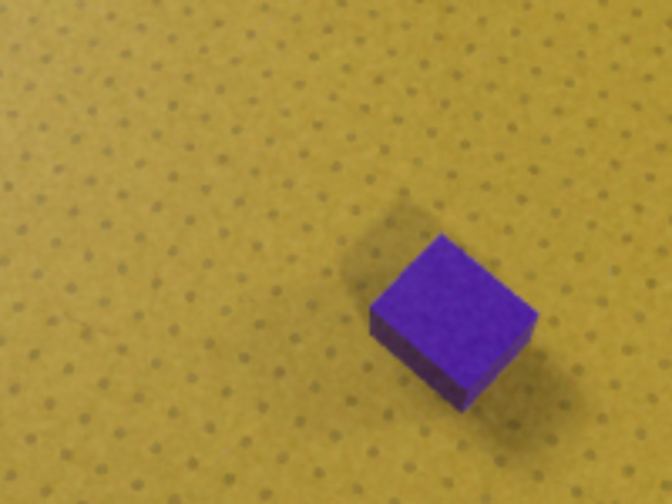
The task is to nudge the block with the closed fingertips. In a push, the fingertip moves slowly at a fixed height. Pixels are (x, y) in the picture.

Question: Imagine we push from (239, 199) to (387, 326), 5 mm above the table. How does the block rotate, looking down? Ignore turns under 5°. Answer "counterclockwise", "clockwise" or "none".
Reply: counterclockwise
